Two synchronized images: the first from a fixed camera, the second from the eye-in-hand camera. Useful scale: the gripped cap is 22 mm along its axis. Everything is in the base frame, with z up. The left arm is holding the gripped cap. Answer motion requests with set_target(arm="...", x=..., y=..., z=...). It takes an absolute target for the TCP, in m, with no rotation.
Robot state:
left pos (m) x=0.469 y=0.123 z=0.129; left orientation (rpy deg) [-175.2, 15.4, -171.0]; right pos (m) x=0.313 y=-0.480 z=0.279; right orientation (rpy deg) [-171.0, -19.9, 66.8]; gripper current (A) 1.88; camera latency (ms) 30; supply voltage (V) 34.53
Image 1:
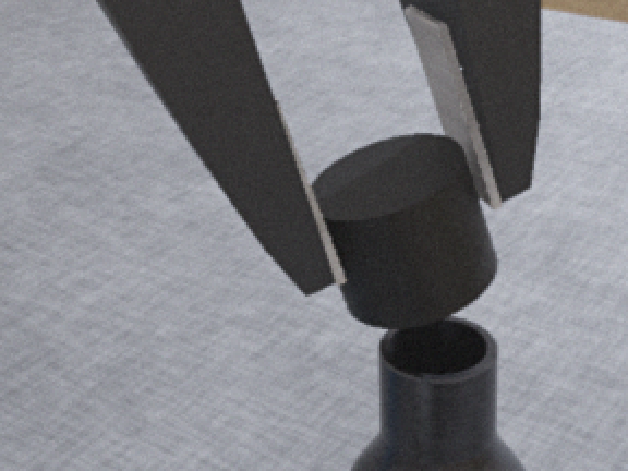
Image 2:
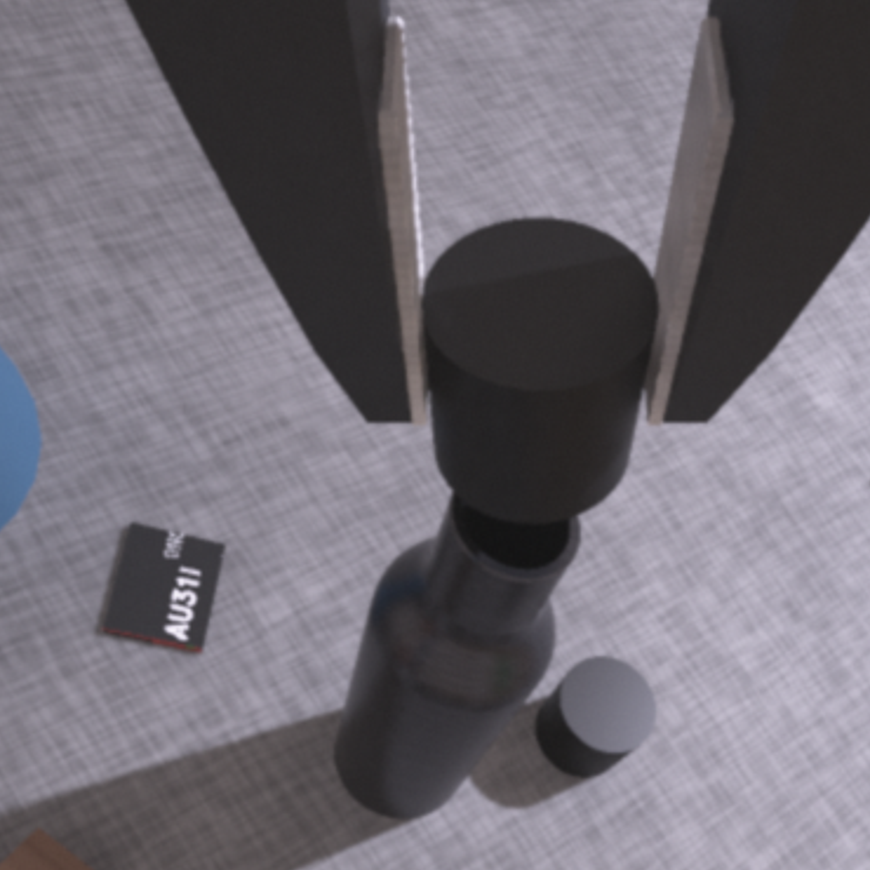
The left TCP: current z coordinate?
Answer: 0.129
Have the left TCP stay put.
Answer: set_target(arm="left", x=0.469, y=0.123, z=0.129)
